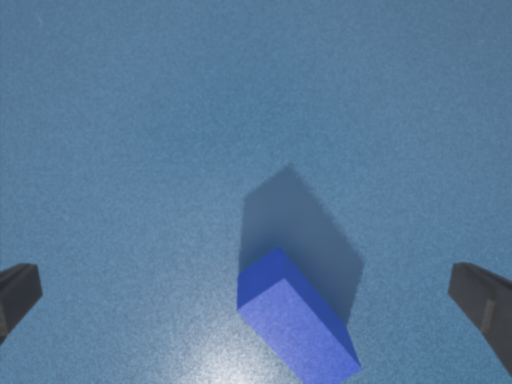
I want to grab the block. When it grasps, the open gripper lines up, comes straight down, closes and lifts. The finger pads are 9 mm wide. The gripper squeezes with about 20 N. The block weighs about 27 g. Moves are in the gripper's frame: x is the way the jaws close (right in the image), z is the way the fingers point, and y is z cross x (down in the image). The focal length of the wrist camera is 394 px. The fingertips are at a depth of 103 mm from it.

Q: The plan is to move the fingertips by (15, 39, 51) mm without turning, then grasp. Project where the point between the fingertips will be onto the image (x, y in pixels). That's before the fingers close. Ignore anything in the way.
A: (283, 295)

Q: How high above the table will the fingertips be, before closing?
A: 9 mm

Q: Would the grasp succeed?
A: Yes

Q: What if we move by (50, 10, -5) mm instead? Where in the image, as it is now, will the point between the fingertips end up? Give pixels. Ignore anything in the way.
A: (440, 322)

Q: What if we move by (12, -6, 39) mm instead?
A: (282, 205)

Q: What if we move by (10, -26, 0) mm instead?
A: (289, 184)

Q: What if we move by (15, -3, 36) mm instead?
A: (291, 216)

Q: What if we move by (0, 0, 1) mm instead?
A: (247, 275)

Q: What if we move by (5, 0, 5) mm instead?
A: (264, 268)

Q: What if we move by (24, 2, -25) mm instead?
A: (364, 350)

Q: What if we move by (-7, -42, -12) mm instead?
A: (210, 123)
